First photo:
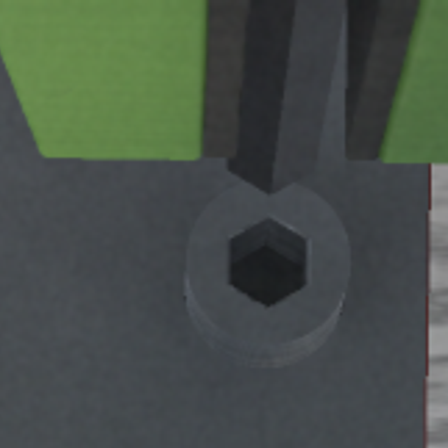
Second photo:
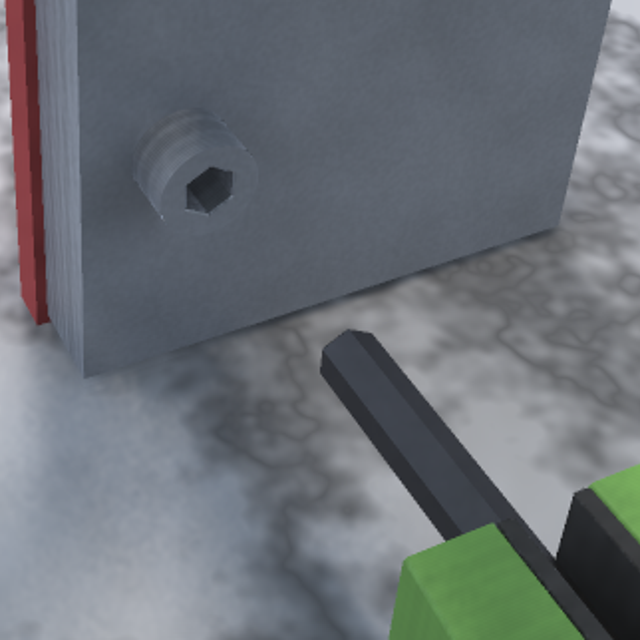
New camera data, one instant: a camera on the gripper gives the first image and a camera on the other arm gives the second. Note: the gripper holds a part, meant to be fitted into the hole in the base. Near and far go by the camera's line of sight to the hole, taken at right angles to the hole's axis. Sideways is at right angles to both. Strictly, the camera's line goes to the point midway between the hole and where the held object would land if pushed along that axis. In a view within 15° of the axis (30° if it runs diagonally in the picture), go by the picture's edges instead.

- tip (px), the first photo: (270, 146)
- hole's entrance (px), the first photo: (268, 261)
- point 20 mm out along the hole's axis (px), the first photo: (281, 171)
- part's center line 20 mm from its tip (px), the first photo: (286, 18)
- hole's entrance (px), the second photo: (210, 191)
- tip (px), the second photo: (343, 350)
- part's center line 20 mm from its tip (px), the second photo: (474, 517)
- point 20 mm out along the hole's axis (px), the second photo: (306, 317)
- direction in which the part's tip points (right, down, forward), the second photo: [-0.40, -0.54, 0.74]
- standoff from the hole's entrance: 25.1 mm
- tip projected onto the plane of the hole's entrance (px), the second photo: (217, 188)
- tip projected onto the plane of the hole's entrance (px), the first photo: (255, 263)

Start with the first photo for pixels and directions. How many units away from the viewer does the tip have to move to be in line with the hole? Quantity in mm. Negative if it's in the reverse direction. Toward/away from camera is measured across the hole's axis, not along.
0.3

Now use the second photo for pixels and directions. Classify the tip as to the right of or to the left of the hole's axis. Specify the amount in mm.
right, 0.8 mm
